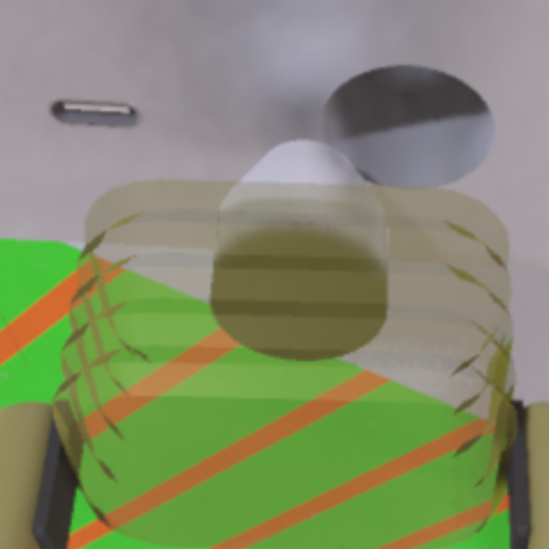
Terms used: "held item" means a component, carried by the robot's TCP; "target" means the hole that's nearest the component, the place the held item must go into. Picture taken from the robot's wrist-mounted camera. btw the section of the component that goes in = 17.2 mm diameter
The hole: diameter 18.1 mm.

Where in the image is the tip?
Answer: (307, 176)
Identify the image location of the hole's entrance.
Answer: (407, 131)
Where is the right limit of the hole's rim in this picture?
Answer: (494, 139)
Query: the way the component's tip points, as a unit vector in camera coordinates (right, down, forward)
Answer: [0.00, -0.85, 0.52]
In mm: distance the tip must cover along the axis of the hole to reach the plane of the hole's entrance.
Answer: 4 mm
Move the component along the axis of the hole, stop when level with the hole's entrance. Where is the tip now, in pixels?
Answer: (310, 146)
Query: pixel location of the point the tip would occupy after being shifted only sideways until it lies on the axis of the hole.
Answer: (406, 161)
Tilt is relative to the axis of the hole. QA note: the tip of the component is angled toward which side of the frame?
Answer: Left
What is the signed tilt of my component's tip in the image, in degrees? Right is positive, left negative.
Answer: -2°
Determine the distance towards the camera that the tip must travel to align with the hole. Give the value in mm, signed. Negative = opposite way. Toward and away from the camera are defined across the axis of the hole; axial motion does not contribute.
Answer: 4
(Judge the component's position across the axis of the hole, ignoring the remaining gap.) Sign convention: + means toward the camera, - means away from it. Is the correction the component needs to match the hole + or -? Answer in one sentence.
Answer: The correction is +.
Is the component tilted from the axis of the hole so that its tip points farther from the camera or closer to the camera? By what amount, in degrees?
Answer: Farther, 4°
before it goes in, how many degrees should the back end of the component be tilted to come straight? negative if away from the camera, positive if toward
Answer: -4°
